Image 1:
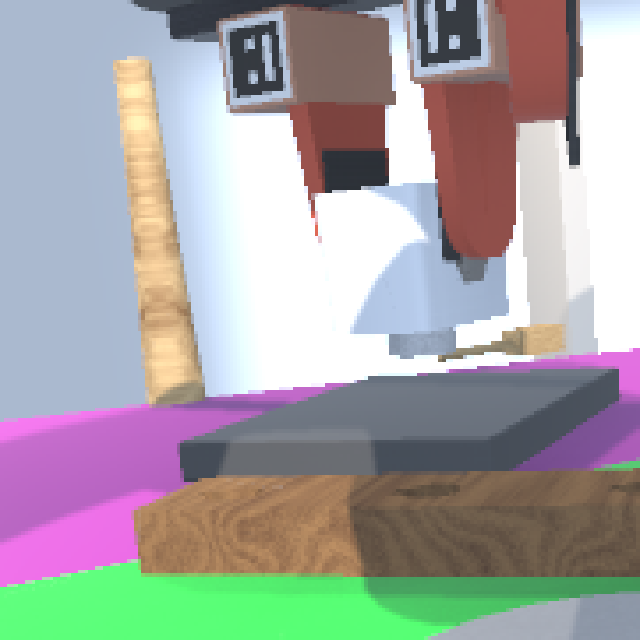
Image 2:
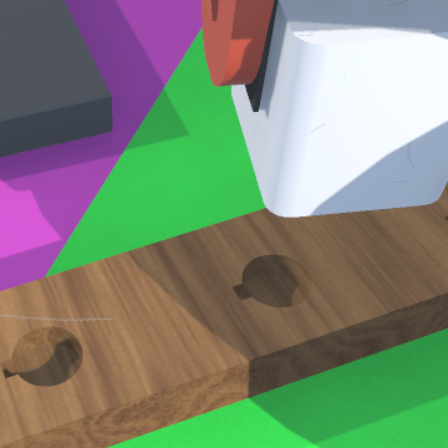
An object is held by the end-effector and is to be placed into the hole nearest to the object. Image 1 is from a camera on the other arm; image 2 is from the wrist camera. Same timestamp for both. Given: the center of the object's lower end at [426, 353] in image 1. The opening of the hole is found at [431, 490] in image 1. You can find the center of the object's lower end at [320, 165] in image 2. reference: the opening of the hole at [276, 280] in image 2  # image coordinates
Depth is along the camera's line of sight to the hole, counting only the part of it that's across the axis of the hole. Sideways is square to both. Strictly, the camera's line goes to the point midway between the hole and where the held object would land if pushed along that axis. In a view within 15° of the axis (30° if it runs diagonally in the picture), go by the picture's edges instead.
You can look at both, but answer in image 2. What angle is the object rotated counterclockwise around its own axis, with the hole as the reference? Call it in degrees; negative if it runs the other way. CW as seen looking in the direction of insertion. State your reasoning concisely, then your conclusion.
Across its bottom, its midline runs from [275, 169] to [365, 161]
Matched to the hole, that would run from [280, 178] to [359, 152]
So it's rolled about 17° clockwise
Answer: -17
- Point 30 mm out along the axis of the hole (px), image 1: [417, 337]
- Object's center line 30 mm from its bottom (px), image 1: [409, 193]
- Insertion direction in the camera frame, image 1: [0.08, 0.98, 0.20]
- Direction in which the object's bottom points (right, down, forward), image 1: [0.10, 0.98, 0.18]
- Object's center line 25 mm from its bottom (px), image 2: [359, 8]
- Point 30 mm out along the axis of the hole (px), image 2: [310, 149]
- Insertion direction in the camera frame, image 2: [0.09, 0.61, 0.79]
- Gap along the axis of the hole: 26.9 mm
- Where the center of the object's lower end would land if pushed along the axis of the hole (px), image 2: [288, 280]
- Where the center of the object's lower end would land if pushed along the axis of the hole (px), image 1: [439, 491]
